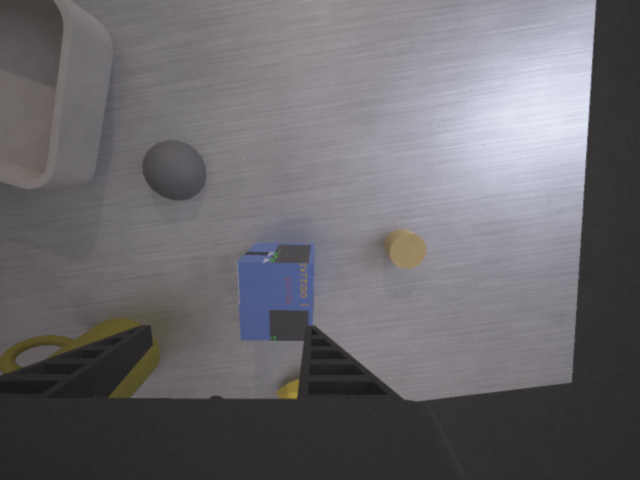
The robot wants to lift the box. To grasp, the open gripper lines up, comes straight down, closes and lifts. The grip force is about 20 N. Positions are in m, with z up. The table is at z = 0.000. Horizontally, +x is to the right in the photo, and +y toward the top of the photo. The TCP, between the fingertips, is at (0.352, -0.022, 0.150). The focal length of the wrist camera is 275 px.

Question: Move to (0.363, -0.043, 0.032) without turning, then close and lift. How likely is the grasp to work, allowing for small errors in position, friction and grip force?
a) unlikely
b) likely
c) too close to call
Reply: b

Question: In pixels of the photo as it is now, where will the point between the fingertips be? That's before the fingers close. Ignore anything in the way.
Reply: (281, 286)

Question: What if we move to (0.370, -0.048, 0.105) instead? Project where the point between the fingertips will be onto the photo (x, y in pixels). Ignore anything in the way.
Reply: (278, 332)

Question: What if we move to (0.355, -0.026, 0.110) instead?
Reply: (253, 306)

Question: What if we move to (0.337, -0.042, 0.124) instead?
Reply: (221, 341)

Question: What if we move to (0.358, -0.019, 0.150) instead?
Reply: (240, 329)
